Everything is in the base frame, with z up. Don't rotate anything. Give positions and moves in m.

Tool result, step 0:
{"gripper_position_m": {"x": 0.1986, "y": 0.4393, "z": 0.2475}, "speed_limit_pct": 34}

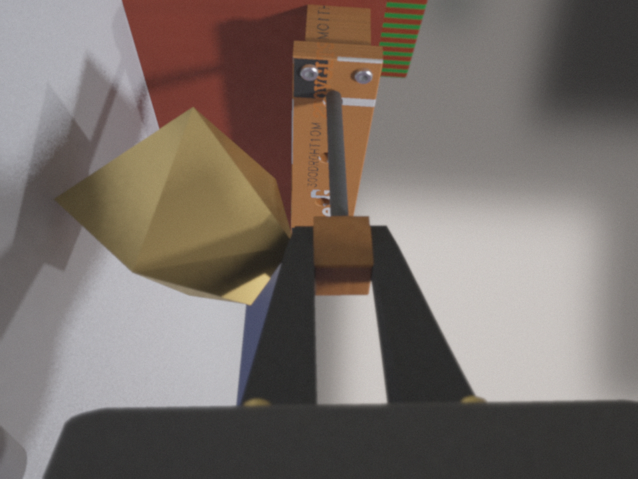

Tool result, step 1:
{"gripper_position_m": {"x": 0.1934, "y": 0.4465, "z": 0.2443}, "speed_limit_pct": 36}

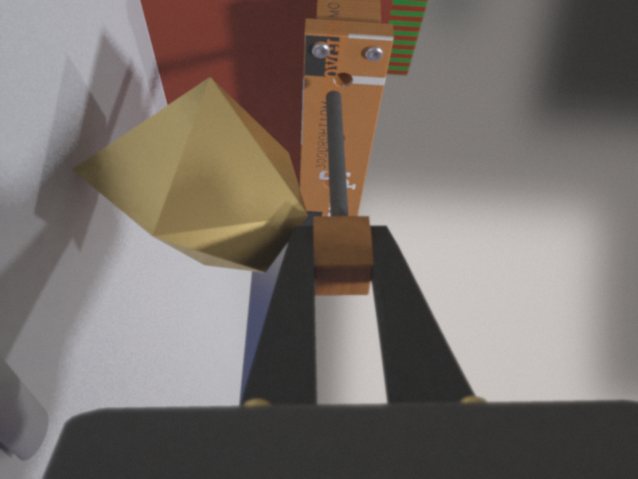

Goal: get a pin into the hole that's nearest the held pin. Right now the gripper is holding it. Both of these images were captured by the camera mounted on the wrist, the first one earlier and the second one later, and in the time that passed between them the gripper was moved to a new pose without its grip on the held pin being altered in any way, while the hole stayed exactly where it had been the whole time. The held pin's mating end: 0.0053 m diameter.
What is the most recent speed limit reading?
36%

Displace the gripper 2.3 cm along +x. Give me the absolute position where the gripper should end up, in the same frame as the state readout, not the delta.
{"x": 0.2164, "y": 0.4465, "z": 0.2443}

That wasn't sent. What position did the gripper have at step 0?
{"x": 0.1986, "y": 0.4393, "z": 0.2475}
